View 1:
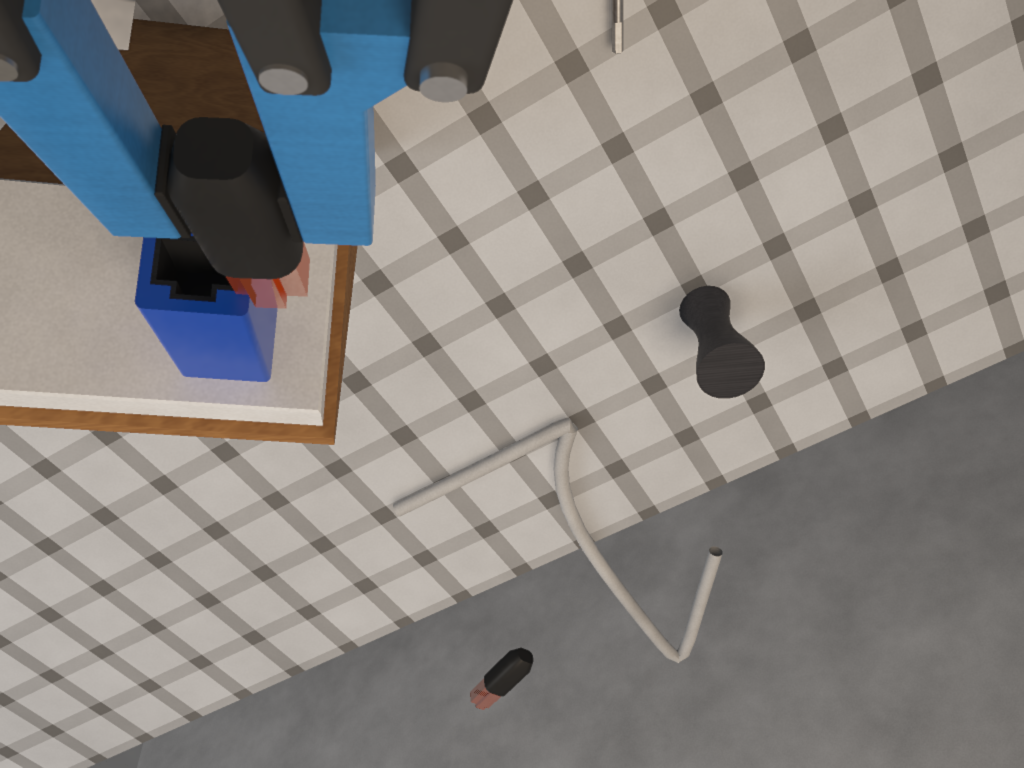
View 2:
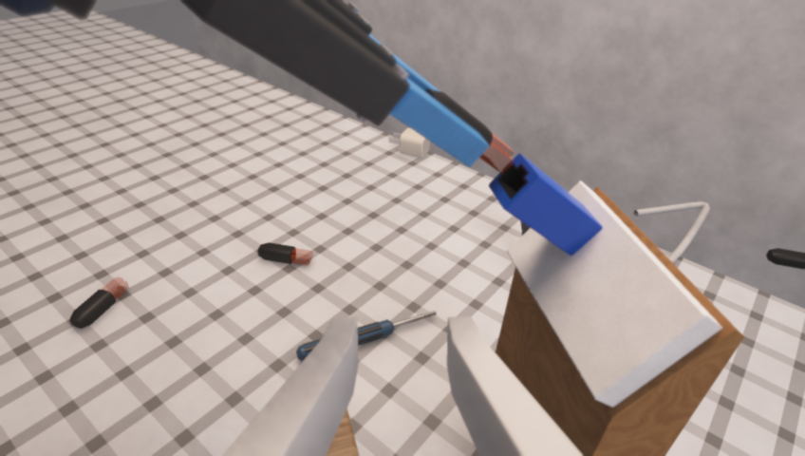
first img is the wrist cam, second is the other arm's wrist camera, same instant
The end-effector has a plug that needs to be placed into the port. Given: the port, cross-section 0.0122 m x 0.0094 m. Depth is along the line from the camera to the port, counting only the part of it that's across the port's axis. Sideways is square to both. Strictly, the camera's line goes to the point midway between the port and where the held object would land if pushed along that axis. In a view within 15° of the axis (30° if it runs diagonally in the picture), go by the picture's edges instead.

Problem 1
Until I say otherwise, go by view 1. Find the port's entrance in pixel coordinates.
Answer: (197, 262)
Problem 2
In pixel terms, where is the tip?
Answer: (273, 276)
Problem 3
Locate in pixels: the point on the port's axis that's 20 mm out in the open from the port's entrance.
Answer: (175, 211)
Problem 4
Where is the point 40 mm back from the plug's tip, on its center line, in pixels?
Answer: (220, 164)
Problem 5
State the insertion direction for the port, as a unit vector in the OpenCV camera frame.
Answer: [-0.14, 0.24, 0.96]
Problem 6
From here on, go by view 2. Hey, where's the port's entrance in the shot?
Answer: (512, 181)
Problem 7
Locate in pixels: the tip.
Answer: (502, 160)
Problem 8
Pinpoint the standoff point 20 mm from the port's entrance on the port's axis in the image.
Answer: (476, 154)
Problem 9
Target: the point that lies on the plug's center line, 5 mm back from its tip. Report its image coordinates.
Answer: (494, 154)
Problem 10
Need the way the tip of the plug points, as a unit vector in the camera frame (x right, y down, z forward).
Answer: [0.72, 0.37, 0.59]
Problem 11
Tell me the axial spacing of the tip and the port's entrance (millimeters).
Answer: 1 mm
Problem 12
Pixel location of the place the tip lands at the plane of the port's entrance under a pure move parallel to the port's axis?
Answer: (503, 161)
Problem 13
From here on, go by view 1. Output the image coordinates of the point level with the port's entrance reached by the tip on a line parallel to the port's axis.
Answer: (273, 278)
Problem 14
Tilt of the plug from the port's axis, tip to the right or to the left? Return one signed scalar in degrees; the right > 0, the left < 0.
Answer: +4
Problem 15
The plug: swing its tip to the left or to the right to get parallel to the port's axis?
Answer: Left
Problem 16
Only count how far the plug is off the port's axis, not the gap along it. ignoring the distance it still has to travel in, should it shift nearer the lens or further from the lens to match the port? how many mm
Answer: further from the lens, 6 mm
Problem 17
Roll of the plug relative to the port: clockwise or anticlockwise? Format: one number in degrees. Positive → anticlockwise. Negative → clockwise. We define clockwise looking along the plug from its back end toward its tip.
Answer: +1
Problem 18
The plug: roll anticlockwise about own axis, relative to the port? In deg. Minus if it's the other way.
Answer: +1
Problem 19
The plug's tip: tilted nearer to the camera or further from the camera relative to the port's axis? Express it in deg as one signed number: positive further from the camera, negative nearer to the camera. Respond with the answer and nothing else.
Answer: -2
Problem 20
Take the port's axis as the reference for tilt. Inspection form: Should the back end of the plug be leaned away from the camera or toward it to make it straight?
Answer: The back end should be leaned 2° toward the camera.
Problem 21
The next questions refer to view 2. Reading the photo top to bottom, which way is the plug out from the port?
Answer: Toward the top
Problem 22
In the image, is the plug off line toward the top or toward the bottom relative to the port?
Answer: Toward the top
